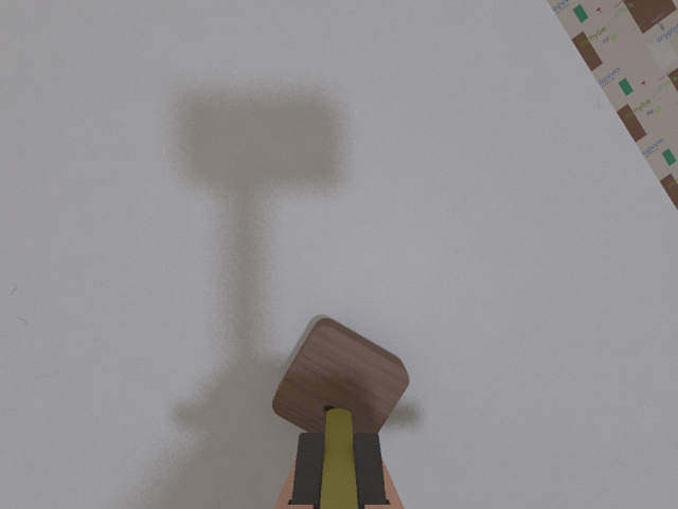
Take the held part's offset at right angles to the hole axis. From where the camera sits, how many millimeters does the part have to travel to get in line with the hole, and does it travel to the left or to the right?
1.9 mm, to the left
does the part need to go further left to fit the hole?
yes
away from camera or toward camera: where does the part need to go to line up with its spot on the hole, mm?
away from camera, 3.2 mm
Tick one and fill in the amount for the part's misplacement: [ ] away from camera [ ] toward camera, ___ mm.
Toward camera, 3.2 mm
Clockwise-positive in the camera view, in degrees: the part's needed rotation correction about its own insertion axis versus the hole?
28.0°
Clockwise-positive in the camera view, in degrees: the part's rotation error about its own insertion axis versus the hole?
-28.0°
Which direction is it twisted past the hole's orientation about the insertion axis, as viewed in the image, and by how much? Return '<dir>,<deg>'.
counterclockwise,28.0
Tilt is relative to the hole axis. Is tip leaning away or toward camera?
away
